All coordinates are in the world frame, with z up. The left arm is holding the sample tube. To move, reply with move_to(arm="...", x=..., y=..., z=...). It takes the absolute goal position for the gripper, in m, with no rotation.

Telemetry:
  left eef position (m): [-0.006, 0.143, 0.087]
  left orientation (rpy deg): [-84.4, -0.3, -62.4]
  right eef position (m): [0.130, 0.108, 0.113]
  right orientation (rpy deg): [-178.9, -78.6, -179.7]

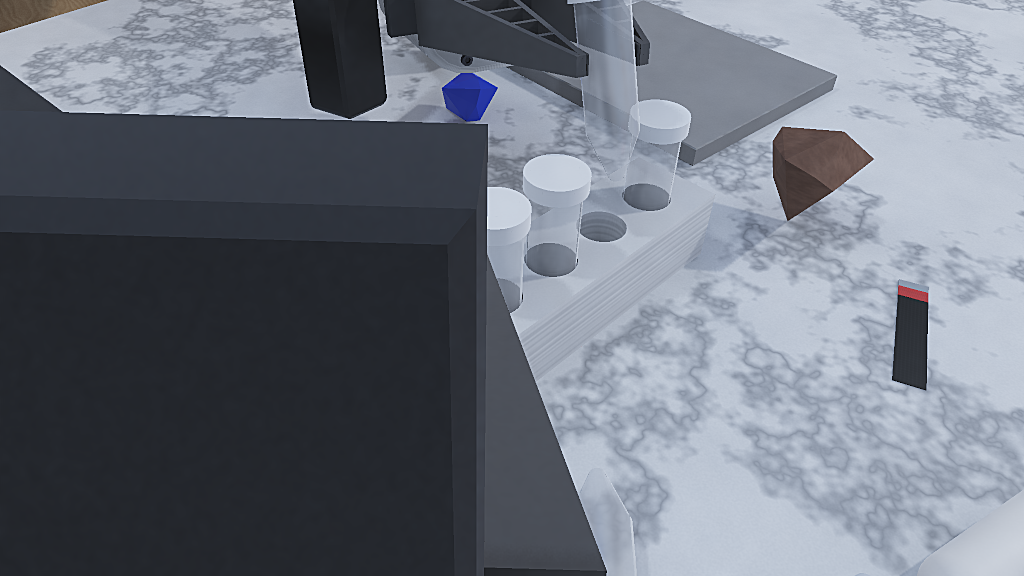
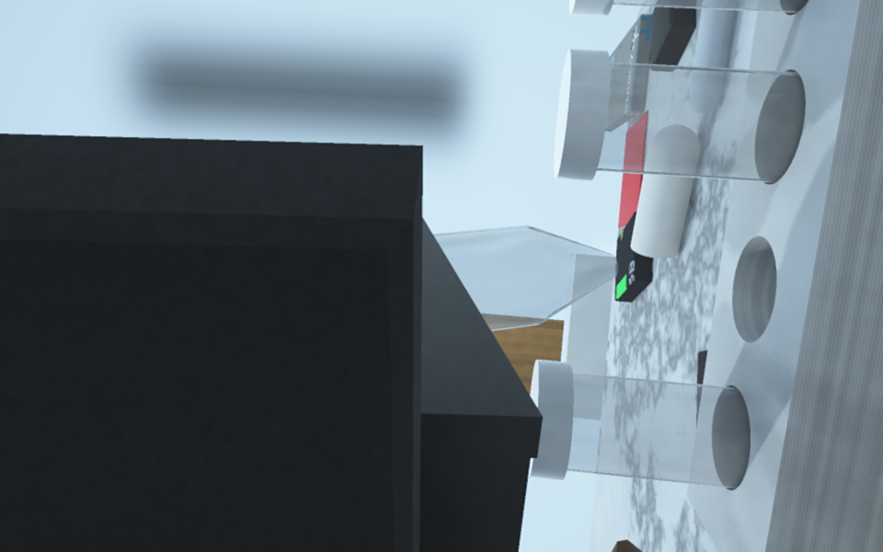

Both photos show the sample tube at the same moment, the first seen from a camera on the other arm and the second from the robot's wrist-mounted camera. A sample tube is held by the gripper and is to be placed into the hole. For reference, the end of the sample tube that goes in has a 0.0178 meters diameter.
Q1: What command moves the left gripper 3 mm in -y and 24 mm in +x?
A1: move_to(arm="left", x=0.018, y=0.140, z=0.087)
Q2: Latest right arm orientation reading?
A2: [-178.9, -78.6, -179.7]
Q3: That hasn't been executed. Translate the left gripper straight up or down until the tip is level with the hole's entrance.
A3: move_to(arm="left", x=-0.006, y=0.143, z=0.064)
